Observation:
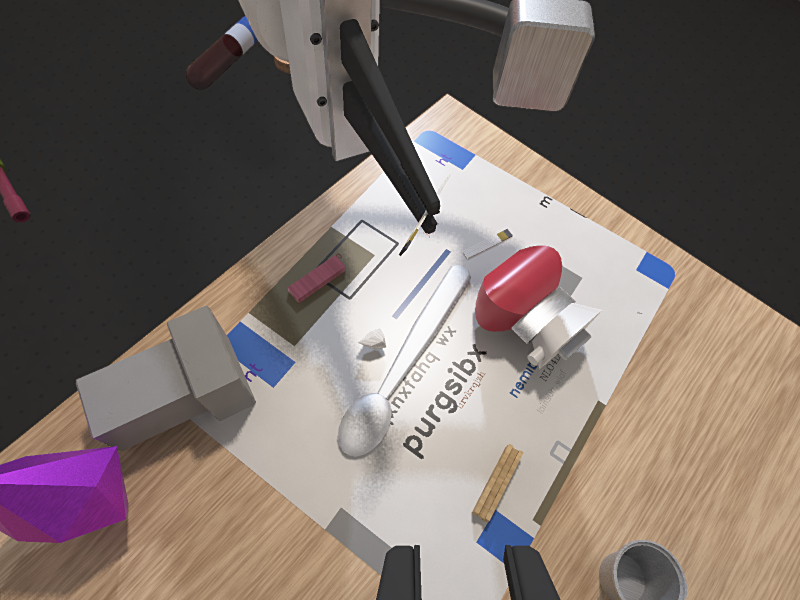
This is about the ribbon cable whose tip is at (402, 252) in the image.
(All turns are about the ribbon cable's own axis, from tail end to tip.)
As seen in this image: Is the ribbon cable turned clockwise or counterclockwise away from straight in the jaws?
clockwise

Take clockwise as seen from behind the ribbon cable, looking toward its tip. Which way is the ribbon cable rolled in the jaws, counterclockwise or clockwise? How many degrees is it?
19° counterclockwise

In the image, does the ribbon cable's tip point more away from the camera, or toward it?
toward

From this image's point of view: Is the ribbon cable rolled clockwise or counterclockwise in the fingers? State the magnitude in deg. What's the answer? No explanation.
19° clockwise

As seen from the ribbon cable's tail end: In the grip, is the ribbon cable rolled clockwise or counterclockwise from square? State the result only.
counterclockwise
